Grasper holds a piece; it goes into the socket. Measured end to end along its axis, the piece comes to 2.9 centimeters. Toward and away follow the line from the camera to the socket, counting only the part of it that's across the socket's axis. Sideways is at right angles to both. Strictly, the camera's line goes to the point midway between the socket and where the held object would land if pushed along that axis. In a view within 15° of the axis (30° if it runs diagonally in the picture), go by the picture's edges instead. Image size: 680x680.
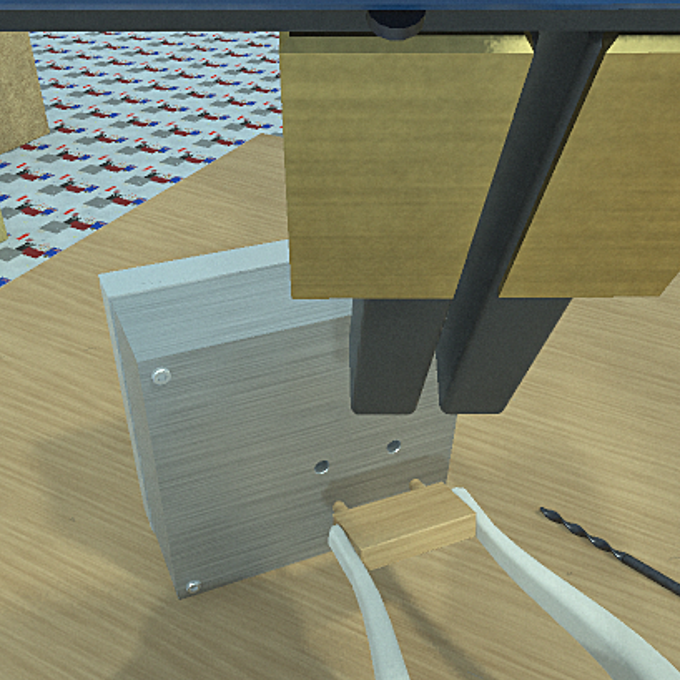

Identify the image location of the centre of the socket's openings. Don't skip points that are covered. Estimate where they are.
(358, 456)

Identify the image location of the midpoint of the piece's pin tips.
(376, 494)

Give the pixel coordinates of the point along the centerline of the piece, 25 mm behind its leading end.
(413, 535)

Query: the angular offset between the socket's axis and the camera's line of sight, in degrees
49 degrees

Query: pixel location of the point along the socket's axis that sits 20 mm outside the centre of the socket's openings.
(385, 496)

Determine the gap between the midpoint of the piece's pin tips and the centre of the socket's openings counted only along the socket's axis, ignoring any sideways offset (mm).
19 mm

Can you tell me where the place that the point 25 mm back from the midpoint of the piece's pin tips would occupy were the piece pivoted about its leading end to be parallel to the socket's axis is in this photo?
(414, 551)

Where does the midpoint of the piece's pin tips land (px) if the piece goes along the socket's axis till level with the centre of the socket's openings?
(350, 456)

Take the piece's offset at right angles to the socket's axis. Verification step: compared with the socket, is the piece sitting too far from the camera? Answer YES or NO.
NO

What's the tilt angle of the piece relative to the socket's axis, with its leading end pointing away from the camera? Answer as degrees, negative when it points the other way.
13

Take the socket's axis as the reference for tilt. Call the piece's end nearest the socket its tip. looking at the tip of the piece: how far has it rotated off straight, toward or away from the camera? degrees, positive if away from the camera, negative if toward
+13°

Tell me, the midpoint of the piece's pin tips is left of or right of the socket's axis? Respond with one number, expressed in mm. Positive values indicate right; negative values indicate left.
-2
